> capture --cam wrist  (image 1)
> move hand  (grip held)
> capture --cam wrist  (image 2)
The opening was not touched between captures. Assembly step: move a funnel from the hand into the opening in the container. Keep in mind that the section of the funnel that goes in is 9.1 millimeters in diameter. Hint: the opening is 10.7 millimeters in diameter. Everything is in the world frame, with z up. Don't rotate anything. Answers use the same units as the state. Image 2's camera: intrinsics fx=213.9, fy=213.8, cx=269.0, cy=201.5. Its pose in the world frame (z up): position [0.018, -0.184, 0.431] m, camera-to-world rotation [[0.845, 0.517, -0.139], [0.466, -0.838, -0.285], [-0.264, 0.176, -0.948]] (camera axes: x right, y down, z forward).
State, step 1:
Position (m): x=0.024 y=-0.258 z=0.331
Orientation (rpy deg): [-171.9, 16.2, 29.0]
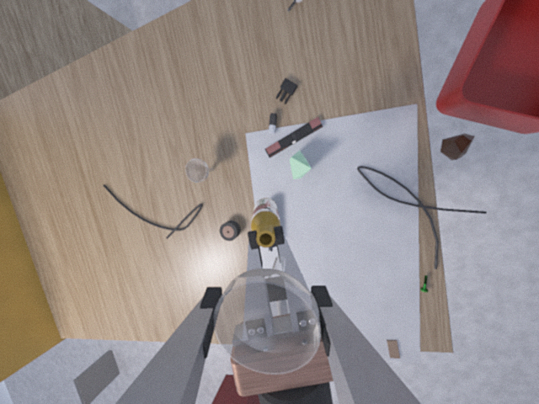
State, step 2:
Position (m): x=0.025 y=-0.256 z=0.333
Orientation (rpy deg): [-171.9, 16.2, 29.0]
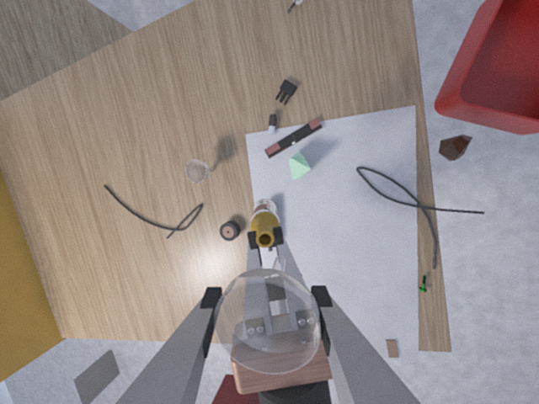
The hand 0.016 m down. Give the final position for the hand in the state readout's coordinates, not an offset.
x=0.025 y=-0.256 z=0.317

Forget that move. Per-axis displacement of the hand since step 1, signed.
x=0.001 y=0.002 z=0.002

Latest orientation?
[-171.9, 16.2, 29.0]
